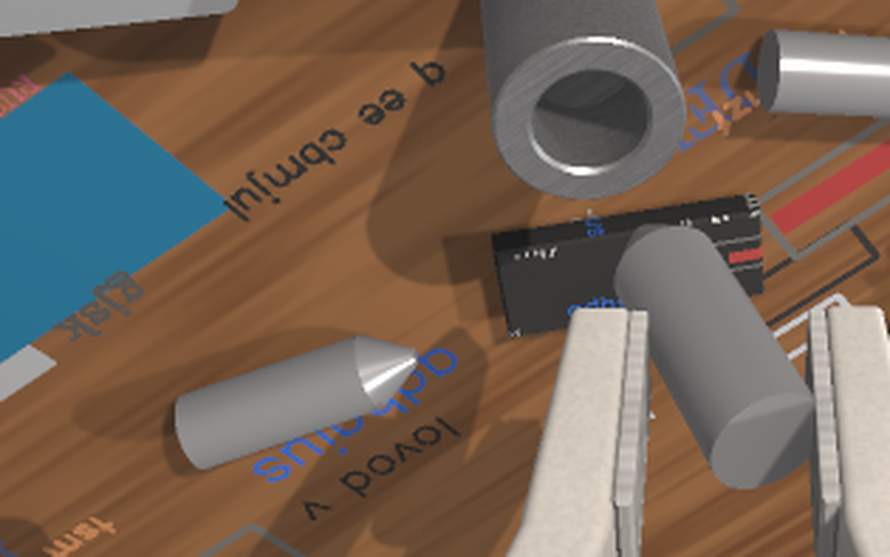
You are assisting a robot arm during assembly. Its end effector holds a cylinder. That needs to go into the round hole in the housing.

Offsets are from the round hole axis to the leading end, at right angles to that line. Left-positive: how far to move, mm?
3.3 mm

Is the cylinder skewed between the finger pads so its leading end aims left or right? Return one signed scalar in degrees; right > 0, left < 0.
-23

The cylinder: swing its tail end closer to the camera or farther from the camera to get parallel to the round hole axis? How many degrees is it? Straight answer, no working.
Closer, 1 degree

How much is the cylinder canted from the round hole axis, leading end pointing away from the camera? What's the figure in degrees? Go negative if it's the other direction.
-1

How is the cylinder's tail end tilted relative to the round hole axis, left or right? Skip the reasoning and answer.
Right

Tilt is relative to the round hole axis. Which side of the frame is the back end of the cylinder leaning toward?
Right

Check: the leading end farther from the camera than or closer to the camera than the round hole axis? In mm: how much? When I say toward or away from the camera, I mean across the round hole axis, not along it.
Farther, 10.3 mm

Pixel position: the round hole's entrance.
[591, 123]

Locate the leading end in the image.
[643, 234]

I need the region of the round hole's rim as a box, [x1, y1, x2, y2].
[532, 73, 648, 170]

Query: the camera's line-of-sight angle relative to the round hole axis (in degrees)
33 degrees

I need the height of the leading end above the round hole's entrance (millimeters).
10.1 mm

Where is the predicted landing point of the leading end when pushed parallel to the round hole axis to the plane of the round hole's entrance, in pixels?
[632, 184]
